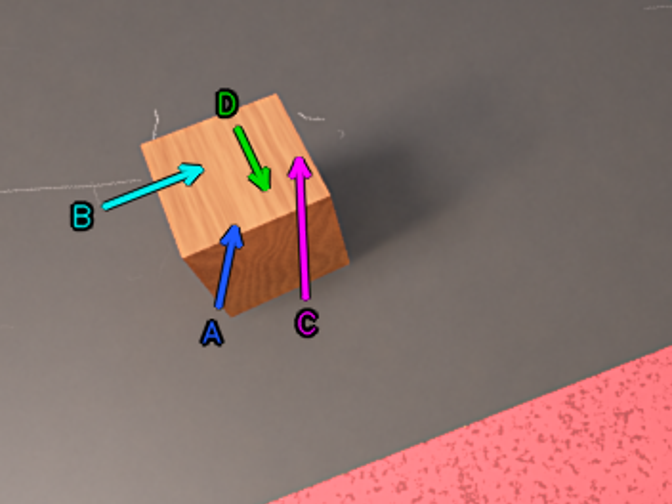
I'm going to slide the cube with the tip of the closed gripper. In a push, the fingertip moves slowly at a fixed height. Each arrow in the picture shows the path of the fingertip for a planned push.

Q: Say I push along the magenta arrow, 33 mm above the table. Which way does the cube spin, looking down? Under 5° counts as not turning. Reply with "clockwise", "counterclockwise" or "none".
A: counterclockwise
